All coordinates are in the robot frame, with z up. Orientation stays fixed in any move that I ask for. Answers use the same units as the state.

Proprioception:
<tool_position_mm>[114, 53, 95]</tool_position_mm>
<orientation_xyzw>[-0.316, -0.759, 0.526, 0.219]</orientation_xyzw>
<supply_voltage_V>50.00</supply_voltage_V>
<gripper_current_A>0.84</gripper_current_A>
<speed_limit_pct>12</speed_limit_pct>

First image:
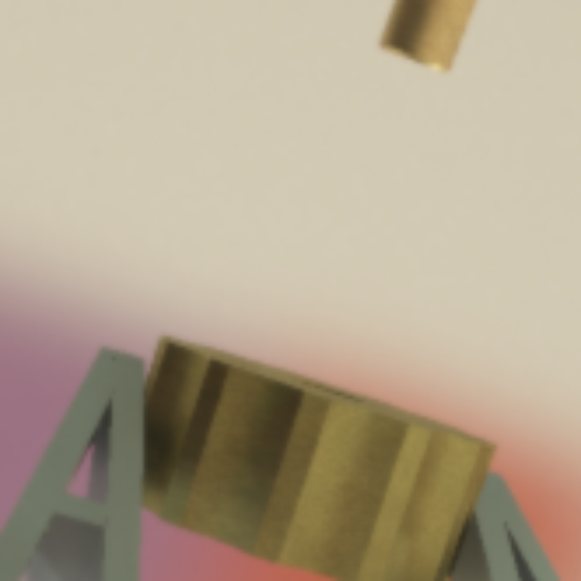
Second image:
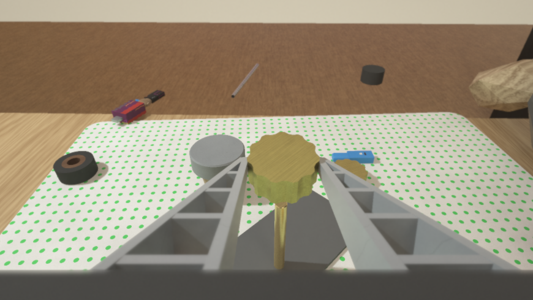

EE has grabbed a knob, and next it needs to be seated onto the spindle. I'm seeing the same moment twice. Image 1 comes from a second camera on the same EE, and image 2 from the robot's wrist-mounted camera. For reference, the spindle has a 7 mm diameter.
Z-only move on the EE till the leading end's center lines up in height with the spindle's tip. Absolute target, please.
[114, 53, 66]
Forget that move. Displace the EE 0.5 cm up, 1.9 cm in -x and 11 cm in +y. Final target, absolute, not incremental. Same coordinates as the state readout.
[95, 163, 100]
